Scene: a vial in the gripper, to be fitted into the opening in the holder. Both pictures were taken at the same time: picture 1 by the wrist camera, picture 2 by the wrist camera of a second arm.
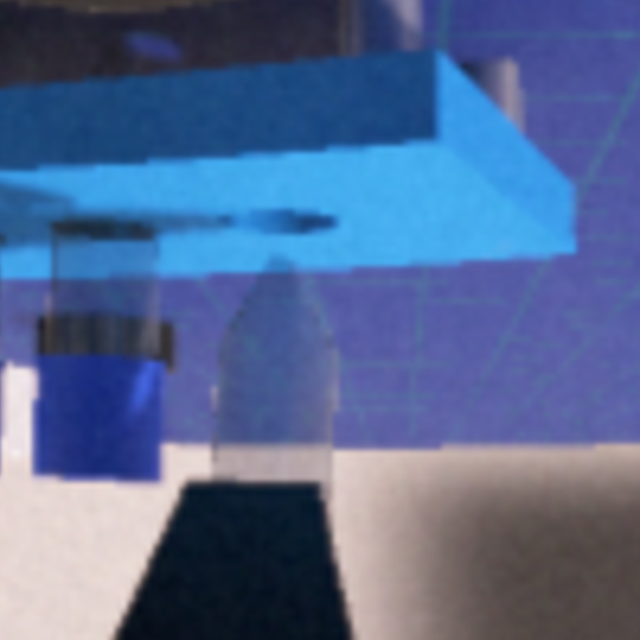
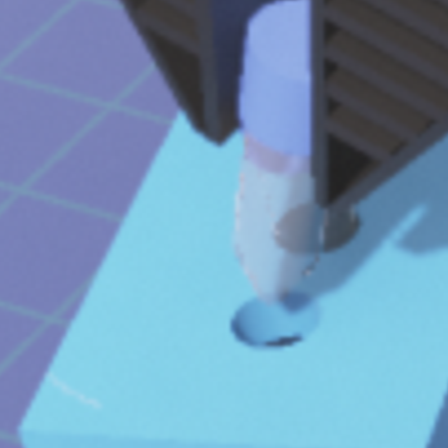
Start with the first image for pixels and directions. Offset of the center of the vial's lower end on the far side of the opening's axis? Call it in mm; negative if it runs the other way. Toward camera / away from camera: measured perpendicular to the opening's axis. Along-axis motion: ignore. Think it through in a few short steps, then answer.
The first image: tip at (281, 262), opening at (279, 222)
The second image: tip at (269, 296), opening at (276, 319)
Let g be the gap along the axis, d the offset away from the first image's camera, and s the offset to the right in the first image
s ≈ 0.2 mm
In the first image it looks 2.9 mm out along the axis: 0.98 g + 0.2 d = 2.9
In the second image it looks -0.1 mm across the axis (right is positive): -0.67 d - 0.74 s = -0.1
Solving: g = 3.0 mm, d = -0.1 mm
Answer: -0.1
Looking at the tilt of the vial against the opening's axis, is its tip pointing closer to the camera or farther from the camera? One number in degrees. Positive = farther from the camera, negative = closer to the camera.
20
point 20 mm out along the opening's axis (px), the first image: (274, 494)
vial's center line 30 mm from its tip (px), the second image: (300, 74)
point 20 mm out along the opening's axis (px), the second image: (232, 151)
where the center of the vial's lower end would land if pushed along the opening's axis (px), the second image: (276, 321)
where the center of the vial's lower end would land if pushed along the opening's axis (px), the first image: (282, 221)
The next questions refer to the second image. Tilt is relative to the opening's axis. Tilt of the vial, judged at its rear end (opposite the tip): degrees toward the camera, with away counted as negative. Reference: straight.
14°
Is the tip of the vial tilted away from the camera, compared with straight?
Yes
